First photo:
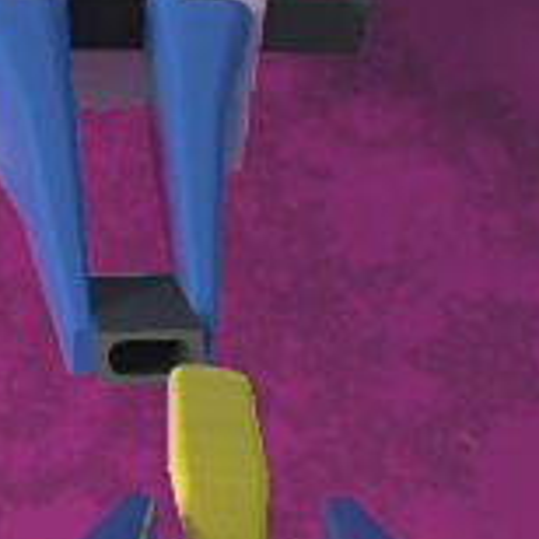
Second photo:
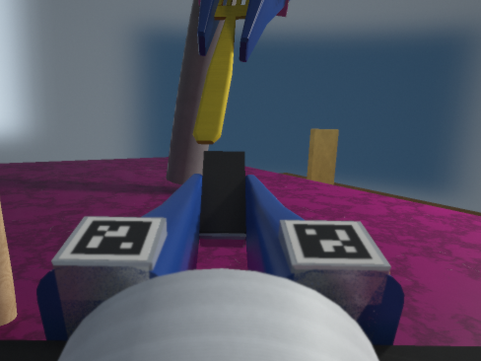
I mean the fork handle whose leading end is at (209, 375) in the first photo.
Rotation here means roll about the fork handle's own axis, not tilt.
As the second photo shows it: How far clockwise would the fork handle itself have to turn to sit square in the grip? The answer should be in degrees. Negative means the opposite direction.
8
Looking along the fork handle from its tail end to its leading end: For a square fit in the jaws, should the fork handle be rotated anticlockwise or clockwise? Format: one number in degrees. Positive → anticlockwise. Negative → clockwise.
8
